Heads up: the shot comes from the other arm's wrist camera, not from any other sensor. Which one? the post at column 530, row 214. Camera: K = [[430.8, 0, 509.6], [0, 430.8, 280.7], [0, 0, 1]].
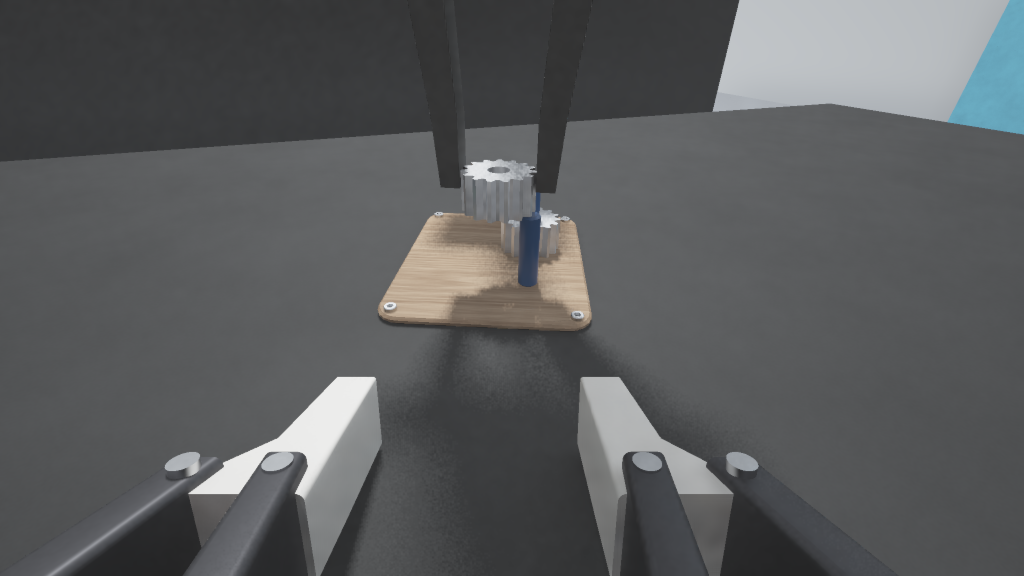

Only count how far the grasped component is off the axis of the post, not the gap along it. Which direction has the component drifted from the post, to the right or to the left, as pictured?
It has drifted to the left.
